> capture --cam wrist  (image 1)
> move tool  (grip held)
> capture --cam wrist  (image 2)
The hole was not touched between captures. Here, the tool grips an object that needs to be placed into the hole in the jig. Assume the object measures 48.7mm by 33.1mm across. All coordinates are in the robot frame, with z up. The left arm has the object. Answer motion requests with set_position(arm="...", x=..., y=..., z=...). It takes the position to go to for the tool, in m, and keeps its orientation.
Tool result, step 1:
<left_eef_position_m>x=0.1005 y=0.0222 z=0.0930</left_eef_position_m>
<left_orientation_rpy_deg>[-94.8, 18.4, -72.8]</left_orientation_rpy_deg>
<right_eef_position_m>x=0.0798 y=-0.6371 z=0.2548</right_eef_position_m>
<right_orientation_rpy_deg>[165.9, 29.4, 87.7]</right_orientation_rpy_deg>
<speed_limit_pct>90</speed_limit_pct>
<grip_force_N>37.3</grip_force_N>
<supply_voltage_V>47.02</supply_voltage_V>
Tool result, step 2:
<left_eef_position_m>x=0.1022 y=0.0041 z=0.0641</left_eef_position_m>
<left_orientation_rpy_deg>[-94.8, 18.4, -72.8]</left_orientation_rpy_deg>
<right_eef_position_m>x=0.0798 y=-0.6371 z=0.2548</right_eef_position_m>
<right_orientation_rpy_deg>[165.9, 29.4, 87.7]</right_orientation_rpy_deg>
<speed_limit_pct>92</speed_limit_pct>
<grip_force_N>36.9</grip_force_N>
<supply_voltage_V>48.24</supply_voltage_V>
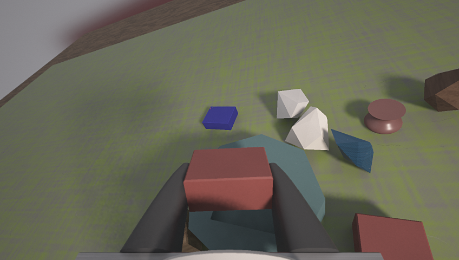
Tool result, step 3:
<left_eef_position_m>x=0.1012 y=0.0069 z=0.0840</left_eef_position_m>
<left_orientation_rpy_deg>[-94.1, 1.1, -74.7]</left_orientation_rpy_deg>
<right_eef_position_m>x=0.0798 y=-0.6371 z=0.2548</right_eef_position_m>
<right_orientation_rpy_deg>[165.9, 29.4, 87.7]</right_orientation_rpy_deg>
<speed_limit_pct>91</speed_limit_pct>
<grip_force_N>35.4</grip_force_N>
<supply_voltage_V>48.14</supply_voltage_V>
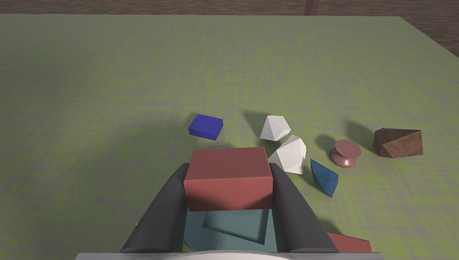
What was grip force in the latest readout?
35.4 N

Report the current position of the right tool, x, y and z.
x=0.0798 y=-0.6371 z=0.2548

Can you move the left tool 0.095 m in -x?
set_position(arm="left", x=0.0062, y=0.0069, z=0.0840)
